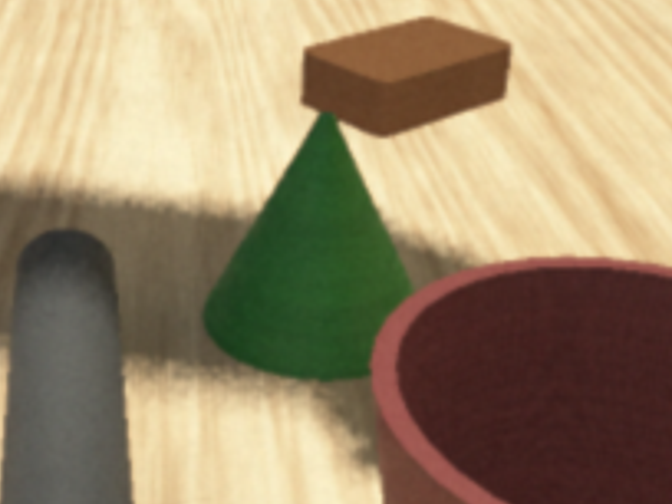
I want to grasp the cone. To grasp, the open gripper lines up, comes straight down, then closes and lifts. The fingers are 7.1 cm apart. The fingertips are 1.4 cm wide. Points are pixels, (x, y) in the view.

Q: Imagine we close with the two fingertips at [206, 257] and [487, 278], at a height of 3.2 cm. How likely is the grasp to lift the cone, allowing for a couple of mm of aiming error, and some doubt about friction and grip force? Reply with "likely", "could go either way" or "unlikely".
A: unlikely
